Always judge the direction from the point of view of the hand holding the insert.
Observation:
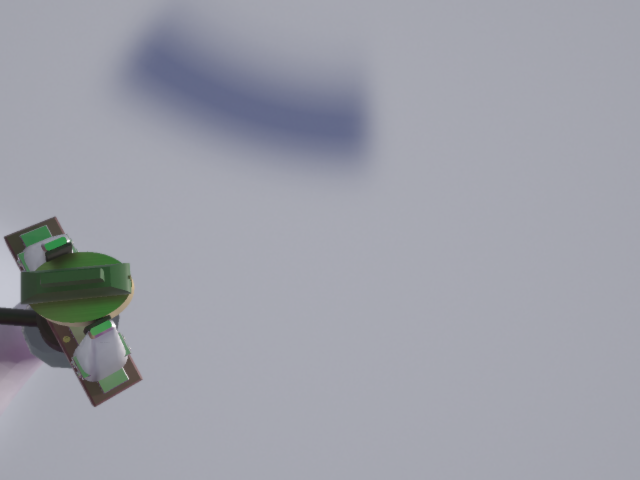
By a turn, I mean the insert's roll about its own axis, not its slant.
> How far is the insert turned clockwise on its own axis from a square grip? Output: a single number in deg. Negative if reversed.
-23
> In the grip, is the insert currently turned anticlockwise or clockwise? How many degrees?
23 degrees anticlockwise
